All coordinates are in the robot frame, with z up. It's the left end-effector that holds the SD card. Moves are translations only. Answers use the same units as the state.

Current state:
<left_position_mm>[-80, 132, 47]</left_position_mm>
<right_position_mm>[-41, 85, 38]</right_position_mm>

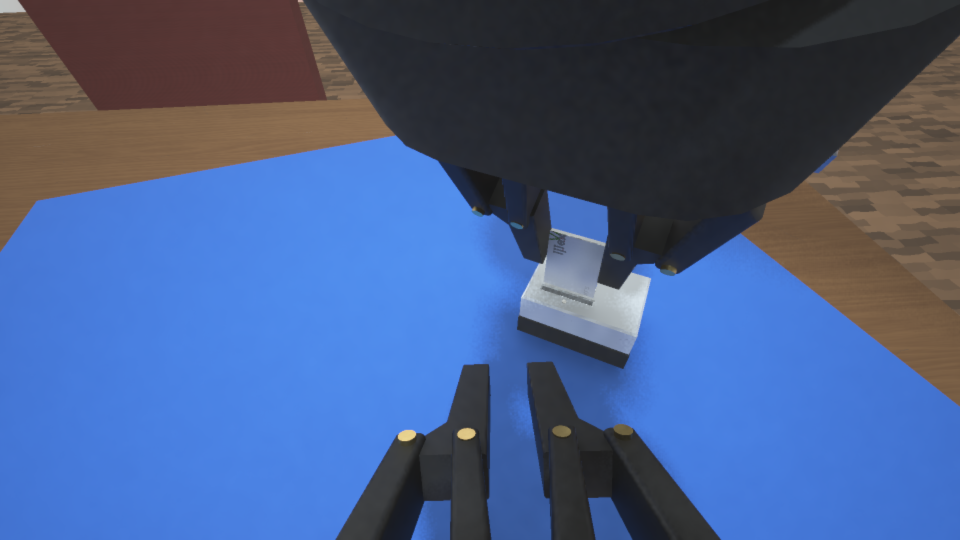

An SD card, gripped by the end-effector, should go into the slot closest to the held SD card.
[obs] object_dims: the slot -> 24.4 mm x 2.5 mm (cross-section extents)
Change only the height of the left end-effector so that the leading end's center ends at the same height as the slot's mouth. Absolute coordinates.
[-80, 132, 45]
